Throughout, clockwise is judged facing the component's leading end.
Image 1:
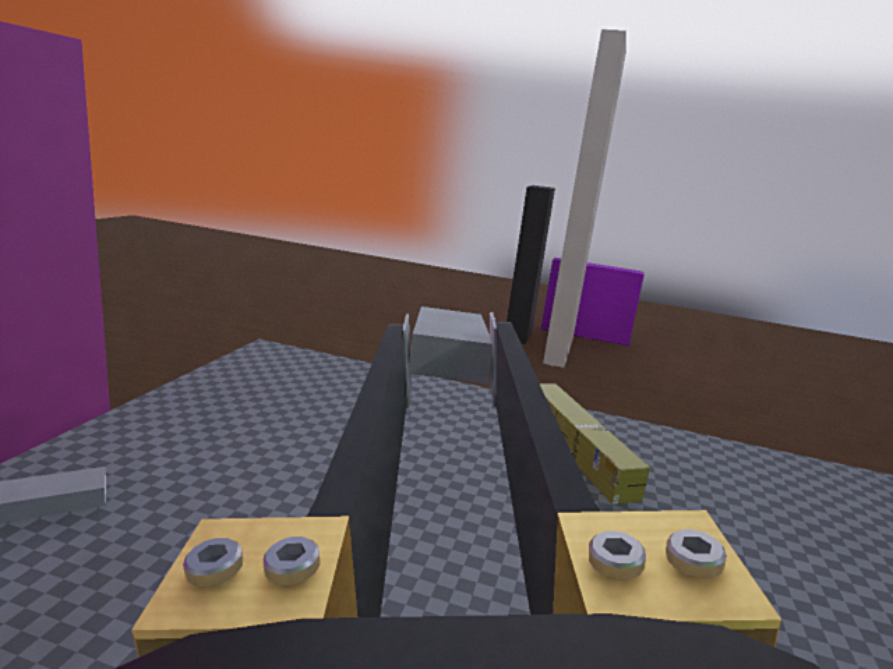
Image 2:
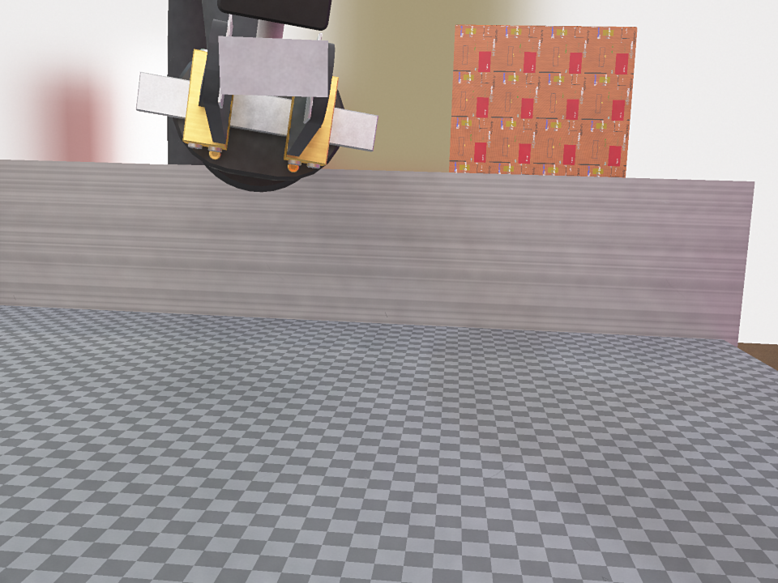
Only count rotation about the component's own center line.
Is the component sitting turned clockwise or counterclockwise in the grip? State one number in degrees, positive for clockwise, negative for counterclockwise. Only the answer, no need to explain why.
-8.8

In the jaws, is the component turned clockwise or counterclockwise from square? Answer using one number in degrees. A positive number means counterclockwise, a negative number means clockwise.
+8.8
